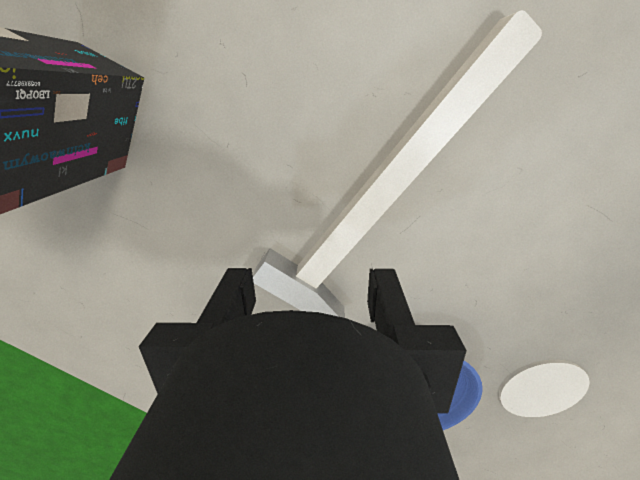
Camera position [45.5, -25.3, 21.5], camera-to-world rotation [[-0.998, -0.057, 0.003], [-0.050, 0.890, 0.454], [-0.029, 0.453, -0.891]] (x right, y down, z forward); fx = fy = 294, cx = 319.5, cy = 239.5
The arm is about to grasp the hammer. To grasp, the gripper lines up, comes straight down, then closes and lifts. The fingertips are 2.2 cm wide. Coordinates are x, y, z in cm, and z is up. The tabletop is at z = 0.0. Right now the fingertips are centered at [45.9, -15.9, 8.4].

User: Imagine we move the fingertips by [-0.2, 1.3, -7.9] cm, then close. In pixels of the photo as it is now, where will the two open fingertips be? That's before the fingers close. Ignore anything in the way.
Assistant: [280, 240] and [357, 240]

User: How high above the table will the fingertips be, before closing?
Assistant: 0.5 cm

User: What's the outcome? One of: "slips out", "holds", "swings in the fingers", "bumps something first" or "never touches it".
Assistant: bumps something first

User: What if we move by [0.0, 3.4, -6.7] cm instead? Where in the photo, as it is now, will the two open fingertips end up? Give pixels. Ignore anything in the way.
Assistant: [275, 270] and [353, 271]

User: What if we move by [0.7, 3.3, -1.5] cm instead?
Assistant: [251, 312] and [348, 313]

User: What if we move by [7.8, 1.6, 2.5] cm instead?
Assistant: [87, 331] and [211, 333]

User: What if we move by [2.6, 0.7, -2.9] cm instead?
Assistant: [224, 265] and [320, 265]

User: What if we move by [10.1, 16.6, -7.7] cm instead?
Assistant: [182, 366] and [241, 367]

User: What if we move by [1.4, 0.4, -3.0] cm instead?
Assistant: [243, 260] and [339, 261]

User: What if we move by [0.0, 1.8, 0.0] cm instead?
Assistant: [255, 310] and [364, 310]
